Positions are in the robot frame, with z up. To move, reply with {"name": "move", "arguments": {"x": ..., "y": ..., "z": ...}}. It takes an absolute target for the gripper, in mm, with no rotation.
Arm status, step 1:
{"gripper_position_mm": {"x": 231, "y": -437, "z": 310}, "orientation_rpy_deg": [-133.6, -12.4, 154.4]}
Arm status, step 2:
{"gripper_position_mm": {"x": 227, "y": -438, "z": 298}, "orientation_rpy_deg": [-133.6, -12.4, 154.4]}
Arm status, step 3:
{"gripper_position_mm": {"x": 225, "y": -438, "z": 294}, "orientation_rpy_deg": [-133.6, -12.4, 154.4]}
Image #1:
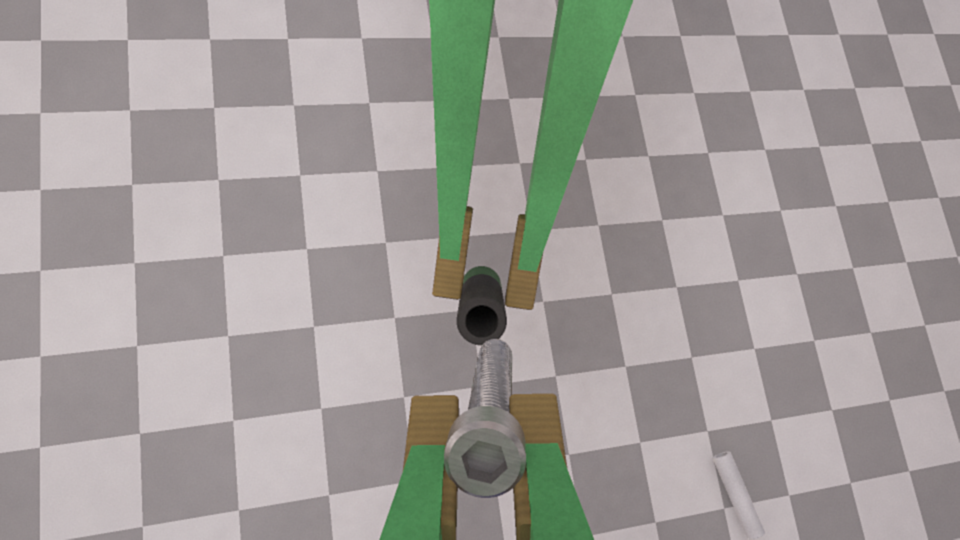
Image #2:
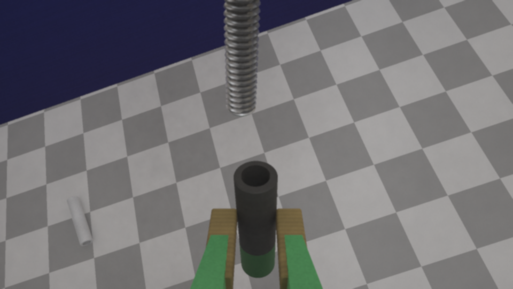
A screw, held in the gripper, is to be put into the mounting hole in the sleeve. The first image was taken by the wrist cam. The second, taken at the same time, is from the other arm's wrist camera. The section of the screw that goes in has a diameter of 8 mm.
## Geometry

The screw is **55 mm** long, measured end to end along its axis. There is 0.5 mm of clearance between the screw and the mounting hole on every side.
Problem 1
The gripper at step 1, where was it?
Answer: {"x": 231, "y": -437, "z": 310}
